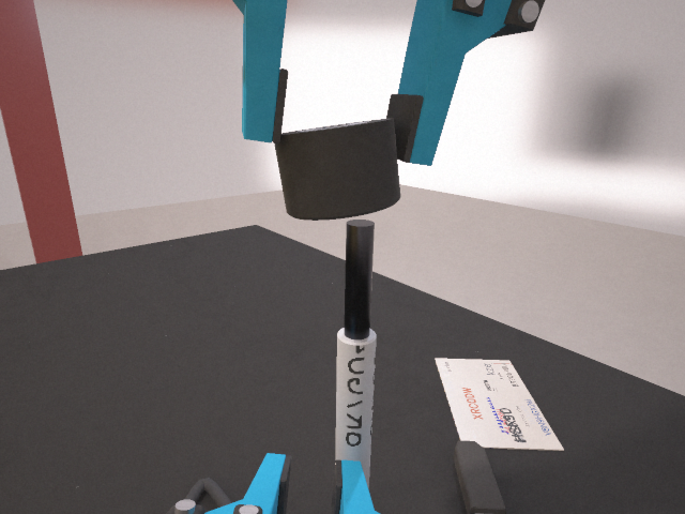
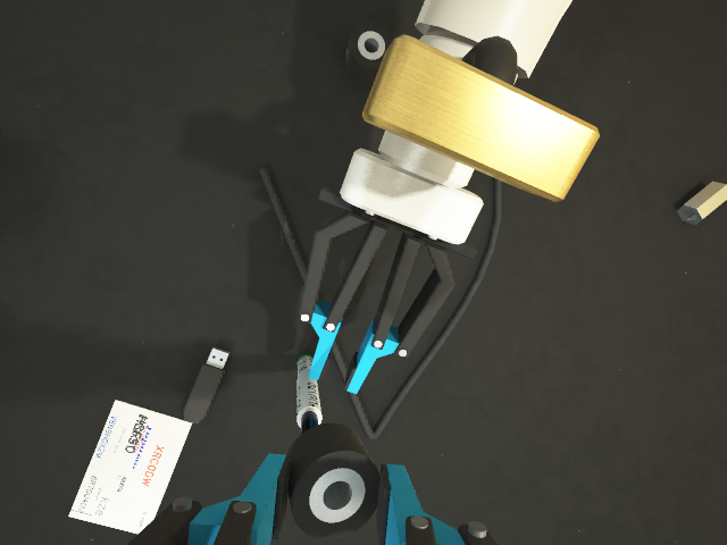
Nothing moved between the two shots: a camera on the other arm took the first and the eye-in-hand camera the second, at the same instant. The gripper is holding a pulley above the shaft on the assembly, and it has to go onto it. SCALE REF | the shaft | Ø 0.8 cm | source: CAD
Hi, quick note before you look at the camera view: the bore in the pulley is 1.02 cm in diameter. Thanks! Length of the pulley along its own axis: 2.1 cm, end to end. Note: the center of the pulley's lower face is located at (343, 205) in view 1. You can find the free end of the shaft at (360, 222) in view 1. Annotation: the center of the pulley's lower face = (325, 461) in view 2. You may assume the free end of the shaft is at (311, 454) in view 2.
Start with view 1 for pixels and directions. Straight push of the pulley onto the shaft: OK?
No. Tilt the pulley's tail end 9° to the right, pivoting on its leading end. Move the pulley 4.8 mm to the right and 1.5 mm further from the camera. Then push it straight on.
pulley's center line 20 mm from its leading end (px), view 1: (333, 130)
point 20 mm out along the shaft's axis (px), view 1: (362, 150)
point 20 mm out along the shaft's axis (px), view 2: (313, 483)
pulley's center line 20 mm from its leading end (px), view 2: (337, 493)
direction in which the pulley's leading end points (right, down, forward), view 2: [-0.29, -0.10, 0.95]
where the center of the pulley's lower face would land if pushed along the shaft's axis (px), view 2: (324, 454)
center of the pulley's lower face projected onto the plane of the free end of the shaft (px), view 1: (343, 223)
